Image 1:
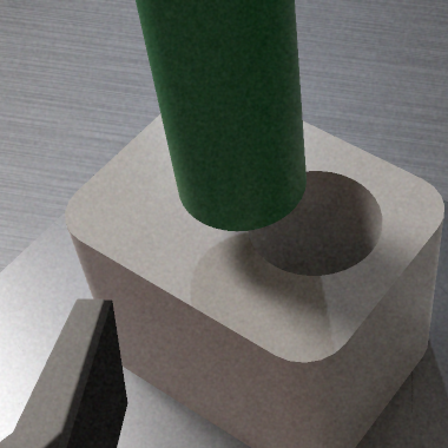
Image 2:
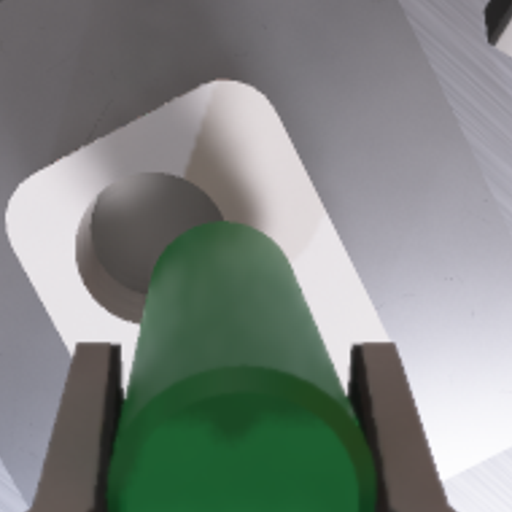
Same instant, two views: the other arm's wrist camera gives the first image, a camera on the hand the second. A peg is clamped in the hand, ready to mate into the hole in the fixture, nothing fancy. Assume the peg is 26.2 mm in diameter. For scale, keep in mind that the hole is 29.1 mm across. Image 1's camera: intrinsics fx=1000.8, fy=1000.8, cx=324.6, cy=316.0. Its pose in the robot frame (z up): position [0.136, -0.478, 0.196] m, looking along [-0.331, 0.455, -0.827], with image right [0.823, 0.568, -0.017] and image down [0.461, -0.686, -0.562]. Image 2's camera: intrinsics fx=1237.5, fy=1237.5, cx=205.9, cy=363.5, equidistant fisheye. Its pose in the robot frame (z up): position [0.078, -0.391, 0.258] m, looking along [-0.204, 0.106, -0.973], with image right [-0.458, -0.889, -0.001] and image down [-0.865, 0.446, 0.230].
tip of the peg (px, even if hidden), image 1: (243, 188)
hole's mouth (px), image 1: (314, 221)
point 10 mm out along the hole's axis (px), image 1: (313, 190)
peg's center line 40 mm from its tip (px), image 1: (220, 31)
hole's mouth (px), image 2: (152, 249)
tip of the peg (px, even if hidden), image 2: (222, 292)
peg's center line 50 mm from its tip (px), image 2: (229, 360)
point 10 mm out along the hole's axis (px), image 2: (149, 257)
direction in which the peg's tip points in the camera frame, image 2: [-0.01, -0.24, 0.97]
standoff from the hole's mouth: 11.8 mm
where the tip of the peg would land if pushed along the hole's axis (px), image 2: (222, 281)
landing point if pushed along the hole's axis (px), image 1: (247, 225)
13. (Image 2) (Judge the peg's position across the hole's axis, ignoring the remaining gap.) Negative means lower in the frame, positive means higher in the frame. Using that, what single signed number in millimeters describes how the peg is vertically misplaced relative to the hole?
-6.1 mm
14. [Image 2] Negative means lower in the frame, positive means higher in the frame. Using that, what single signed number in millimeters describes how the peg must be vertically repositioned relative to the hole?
+6.1 mm
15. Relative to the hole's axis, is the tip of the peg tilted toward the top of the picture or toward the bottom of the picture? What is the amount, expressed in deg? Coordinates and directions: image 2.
up, 1 degree
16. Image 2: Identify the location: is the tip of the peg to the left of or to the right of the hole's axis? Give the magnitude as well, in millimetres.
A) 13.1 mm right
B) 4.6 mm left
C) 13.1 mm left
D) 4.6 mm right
A
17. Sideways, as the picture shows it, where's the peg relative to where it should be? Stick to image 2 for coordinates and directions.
Too far right
